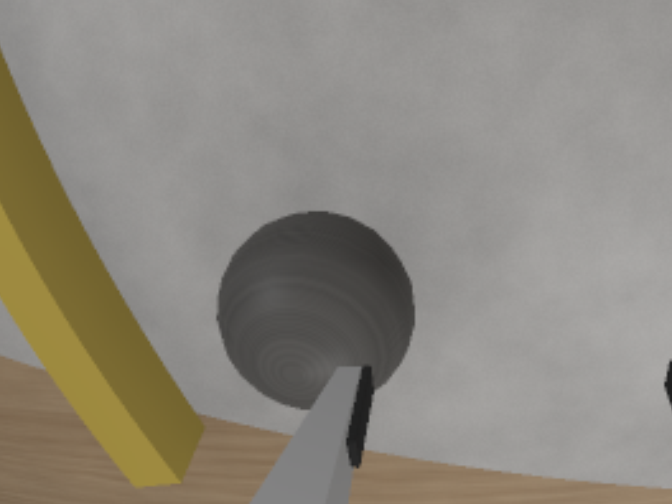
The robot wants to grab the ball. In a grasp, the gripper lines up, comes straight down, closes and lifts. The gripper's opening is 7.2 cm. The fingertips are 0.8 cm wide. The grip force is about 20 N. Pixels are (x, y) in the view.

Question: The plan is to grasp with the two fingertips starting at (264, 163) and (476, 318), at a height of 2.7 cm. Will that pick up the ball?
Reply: No.
